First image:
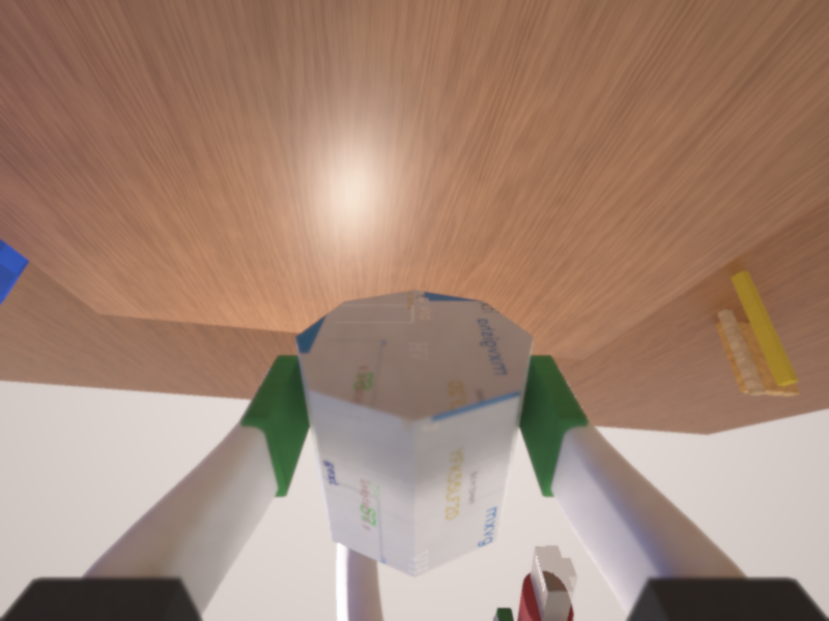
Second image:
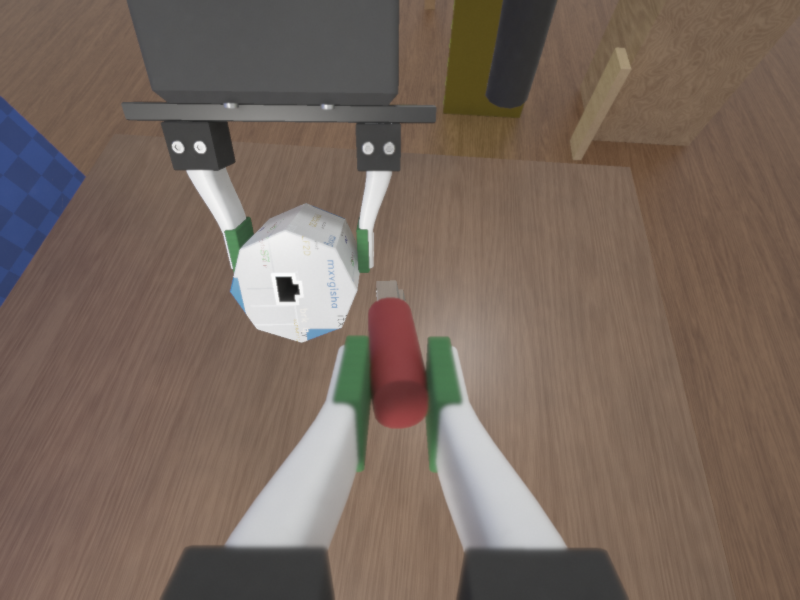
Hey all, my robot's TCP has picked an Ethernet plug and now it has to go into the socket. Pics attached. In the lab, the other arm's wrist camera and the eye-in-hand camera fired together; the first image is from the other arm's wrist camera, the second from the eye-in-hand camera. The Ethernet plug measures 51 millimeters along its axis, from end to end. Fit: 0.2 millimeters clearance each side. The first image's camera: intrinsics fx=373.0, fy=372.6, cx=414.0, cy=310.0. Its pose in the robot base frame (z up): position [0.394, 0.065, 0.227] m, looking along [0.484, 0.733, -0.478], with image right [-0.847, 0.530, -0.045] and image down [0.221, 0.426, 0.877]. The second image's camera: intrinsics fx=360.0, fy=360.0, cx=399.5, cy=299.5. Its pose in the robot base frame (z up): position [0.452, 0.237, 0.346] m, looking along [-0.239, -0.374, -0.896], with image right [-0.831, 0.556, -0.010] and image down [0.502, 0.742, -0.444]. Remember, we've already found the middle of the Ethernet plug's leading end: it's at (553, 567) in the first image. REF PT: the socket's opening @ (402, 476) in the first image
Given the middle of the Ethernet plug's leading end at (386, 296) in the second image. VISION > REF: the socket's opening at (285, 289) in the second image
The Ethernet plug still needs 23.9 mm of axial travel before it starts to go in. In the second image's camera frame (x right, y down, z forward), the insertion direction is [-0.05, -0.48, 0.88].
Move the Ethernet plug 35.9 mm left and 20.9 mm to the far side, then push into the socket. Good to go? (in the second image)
No. Tilt the Ethernet plug's rear end 2.7 degrees left, pivoting on its tip. Then make that move, and push it straight in.
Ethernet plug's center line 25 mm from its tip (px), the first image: (543, 616)
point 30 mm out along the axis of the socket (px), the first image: (403, 546)
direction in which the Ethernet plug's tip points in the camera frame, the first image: [-0.05, -0.89, -0.44]
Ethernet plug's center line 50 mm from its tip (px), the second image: (400, 403)
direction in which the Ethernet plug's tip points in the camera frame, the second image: [-0.09, -0.48, 0.87]
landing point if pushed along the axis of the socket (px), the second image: (385, 267)
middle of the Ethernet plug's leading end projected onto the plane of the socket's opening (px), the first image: (569, 508)
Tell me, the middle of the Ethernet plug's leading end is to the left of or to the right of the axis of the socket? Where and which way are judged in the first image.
right
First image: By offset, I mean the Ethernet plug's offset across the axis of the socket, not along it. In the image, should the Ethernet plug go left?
Yes
